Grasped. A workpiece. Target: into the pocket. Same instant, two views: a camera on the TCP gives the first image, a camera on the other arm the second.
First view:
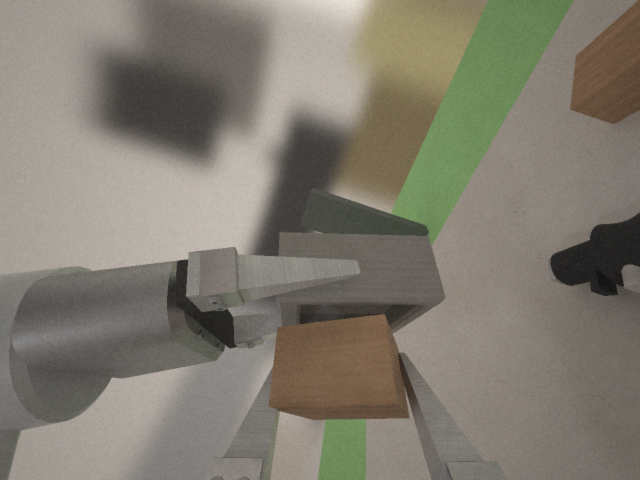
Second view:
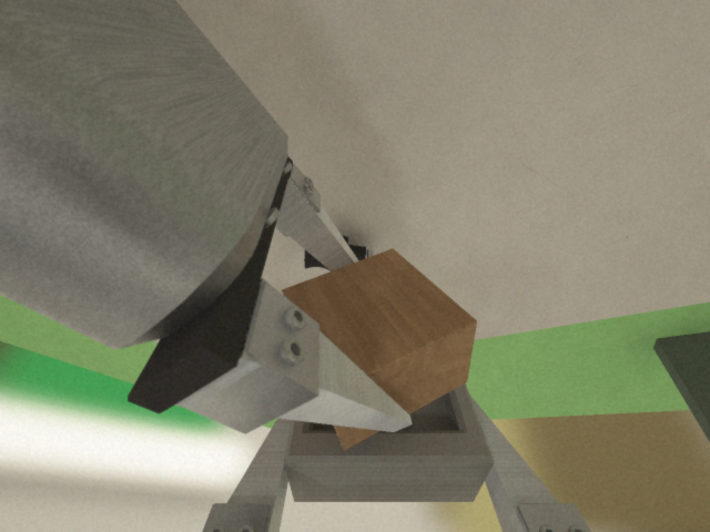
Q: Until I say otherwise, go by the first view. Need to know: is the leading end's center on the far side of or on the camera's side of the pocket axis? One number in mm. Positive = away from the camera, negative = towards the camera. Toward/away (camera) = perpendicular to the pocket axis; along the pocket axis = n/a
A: -3
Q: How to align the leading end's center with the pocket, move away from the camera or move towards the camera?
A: Away
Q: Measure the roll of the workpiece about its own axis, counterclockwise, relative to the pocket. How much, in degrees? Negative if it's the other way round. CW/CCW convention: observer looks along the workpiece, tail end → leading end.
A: 25
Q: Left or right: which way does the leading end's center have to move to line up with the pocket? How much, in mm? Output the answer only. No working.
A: 5 mm right
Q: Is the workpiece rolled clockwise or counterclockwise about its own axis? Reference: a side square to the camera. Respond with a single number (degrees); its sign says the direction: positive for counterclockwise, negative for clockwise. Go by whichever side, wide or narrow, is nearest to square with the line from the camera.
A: 15
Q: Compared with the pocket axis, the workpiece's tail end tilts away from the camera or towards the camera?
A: Towards
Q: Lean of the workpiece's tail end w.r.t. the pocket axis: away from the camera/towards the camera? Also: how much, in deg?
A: 8° towards
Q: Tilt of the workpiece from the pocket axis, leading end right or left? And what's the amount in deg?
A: 2° right
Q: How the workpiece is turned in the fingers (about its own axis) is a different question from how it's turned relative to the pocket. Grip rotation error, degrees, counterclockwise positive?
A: +20°
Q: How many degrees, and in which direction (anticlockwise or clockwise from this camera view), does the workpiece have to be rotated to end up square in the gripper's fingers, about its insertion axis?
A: 20°, clockwise
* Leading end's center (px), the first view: [343, 338]
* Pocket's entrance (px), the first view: [351, 321]
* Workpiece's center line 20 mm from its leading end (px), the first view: [344, 380]
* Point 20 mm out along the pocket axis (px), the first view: [354, 360]
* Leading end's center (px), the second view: [375, 361]
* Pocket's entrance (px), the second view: [379, 364]
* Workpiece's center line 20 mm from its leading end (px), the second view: [371, 328]
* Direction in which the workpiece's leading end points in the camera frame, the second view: [0.13, 0.80, 0.58]
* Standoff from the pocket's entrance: 9 mm
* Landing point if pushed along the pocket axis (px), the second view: [374, 375]
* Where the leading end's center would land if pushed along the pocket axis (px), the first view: [341, 320]
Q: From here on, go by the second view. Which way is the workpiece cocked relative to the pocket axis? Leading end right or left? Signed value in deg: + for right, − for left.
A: 7
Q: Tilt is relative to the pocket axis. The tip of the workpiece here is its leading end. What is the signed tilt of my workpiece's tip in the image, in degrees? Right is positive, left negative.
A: 7°
